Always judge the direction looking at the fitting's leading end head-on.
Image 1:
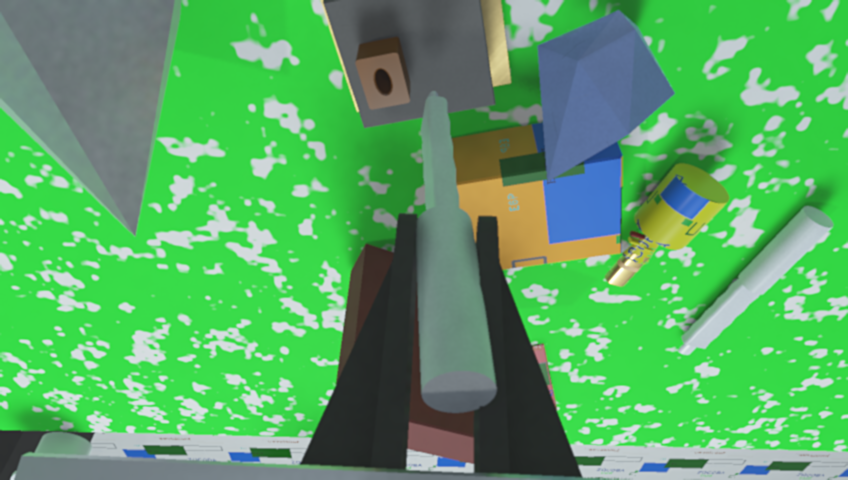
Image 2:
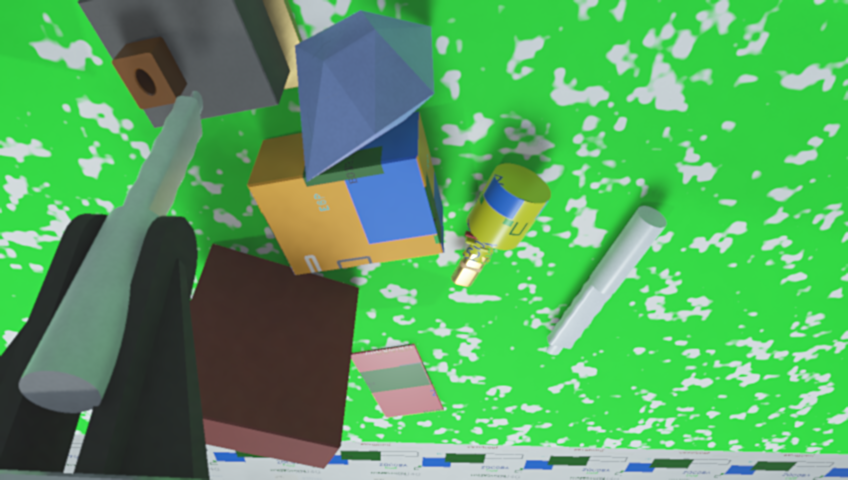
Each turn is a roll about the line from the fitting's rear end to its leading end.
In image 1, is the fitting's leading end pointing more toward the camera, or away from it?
Away

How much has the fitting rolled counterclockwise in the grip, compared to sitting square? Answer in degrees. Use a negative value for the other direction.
9

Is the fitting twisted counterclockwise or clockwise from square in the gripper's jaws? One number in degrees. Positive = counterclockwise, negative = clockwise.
9

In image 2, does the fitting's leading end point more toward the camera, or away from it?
Away
